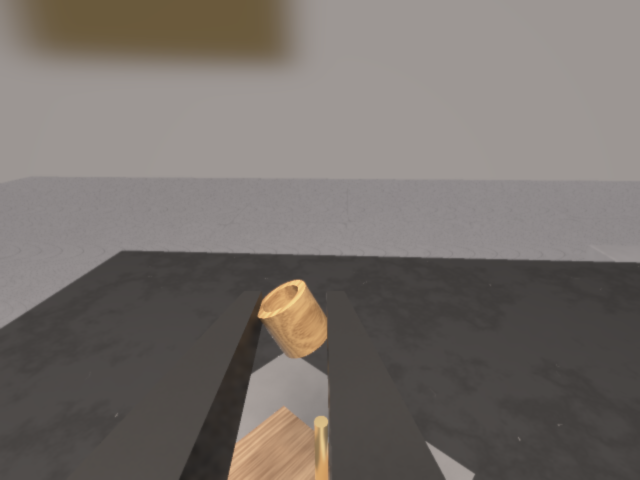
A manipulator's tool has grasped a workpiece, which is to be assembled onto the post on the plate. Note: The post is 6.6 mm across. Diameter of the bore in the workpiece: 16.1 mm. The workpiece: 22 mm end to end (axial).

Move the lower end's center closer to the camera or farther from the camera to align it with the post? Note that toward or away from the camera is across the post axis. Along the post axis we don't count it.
farther

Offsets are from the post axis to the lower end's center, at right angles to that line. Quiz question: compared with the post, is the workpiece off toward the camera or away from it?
Toward it

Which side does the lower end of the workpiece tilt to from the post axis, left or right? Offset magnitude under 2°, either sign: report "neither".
right

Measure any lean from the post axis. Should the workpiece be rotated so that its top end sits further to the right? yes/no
yes

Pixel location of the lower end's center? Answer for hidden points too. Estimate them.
[307, 337]

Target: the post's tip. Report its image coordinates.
[321, 421]

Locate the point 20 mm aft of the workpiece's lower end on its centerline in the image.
[282, 301]

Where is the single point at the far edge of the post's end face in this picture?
[320, 415]

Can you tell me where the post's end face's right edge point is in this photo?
[328, 421]

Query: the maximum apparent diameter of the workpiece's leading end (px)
55 px

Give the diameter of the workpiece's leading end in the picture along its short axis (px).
29 px

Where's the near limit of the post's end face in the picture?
[321, 427]

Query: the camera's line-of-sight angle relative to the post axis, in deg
41°

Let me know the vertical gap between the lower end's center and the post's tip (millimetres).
49.9 mm

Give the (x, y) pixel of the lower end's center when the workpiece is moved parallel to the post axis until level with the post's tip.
[309, 426]

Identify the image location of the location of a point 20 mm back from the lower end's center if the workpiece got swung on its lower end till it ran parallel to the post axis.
[306, 295]

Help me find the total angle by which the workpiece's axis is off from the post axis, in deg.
28°
